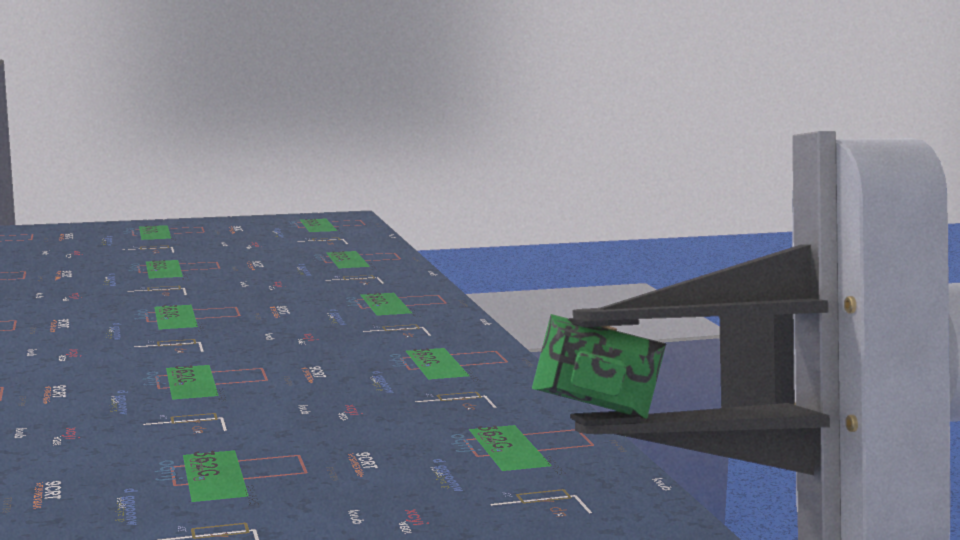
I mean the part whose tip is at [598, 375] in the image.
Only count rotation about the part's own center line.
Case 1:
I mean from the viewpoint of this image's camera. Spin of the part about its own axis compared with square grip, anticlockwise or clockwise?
clockwise
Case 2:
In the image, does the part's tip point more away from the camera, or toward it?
toward
